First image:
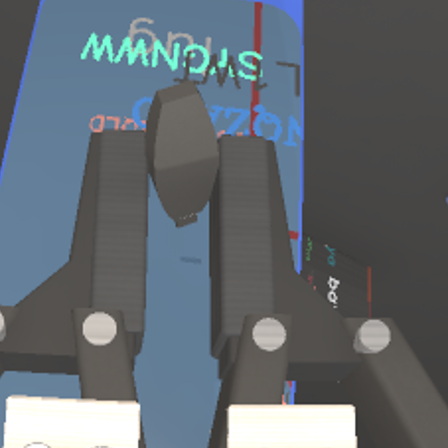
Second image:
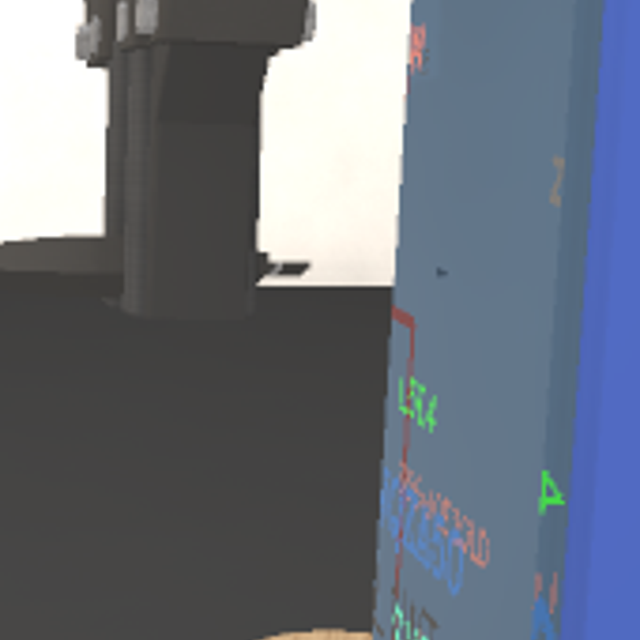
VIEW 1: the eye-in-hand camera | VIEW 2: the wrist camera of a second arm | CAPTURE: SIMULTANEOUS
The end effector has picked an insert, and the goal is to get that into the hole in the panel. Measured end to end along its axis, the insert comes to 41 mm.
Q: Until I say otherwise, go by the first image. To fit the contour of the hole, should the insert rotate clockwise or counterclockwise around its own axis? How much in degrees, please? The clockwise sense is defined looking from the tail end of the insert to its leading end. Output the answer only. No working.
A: clockwise, 25 degrees
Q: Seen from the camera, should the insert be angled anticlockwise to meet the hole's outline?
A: No
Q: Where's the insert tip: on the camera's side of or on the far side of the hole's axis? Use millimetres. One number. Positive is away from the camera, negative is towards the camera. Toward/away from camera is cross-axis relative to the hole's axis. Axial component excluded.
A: -0.8
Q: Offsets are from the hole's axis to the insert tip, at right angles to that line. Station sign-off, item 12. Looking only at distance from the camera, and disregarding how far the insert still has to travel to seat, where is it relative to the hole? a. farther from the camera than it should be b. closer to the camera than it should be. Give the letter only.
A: b
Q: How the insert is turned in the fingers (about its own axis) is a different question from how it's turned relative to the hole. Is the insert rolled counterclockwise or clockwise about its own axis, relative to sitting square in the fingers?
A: counterclockwise
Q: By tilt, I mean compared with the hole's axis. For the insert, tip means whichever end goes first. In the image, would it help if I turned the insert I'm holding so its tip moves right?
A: No
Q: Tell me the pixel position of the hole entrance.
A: (191, 260)
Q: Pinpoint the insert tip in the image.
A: (186, 223)
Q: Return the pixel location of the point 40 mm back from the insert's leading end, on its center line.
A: (177, 95)
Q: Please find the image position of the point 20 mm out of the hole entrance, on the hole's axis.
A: (202, 218)
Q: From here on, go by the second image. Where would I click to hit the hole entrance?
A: (441, 274)
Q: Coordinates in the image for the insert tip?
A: (304, 269)
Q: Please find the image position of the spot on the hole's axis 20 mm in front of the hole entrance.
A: (282, 269)
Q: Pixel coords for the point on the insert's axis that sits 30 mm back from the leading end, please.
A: (56, 266)
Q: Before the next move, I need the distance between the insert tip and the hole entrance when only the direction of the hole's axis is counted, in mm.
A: 17.9 mm
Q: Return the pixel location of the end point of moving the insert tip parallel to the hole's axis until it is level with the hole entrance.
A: (448, 273)
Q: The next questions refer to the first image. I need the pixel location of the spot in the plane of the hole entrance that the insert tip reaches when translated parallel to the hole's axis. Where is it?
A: (177, 260)
